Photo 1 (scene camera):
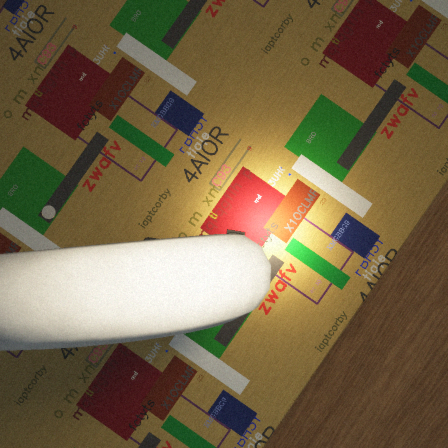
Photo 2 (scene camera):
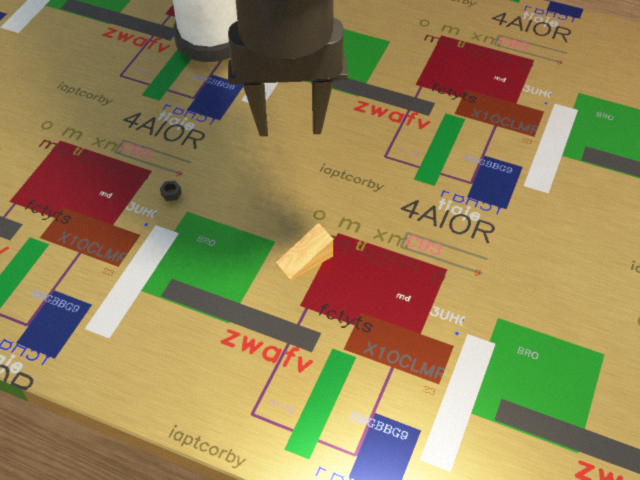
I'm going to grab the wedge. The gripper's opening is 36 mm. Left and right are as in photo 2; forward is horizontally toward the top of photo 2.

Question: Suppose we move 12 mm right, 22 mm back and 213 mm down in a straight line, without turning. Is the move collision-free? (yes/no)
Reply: no
